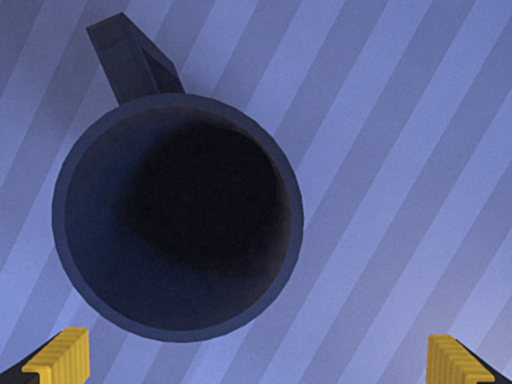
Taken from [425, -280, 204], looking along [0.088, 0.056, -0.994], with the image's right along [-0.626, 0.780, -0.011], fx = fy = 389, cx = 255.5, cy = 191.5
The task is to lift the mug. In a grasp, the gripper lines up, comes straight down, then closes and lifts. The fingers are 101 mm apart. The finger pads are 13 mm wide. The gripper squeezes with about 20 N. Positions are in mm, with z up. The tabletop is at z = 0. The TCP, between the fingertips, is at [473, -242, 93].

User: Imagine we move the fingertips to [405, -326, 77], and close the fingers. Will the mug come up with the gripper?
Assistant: No
